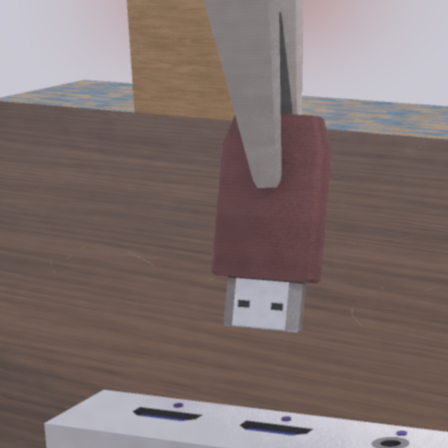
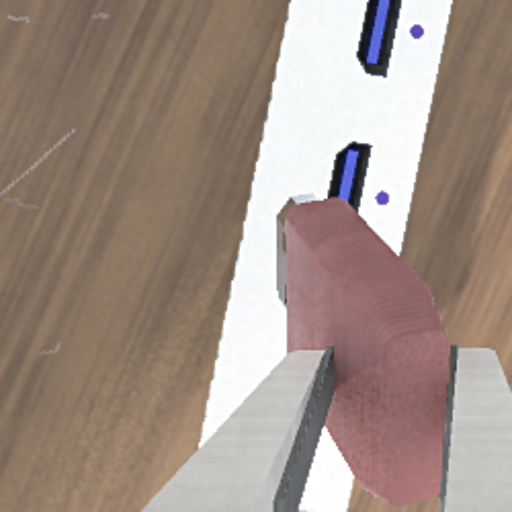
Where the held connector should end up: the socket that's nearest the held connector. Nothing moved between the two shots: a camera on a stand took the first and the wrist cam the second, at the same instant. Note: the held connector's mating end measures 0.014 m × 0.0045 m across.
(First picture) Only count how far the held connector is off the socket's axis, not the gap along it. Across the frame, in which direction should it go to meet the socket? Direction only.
right

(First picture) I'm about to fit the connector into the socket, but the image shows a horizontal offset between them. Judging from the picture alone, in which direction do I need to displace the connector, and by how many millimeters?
Right, 1.4 mm.

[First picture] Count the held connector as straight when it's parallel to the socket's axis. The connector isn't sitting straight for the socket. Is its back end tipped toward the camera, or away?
Away

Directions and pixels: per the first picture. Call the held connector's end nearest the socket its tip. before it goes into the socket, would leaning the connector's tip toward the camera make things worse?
yes

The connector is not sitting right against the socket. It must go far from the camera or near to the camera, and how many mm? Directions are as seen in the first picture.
Far from the camera, by 6.5 mm.

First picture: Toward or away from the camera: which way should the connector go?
Away from the camera

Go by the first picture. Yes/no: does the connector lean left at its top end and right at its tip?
no
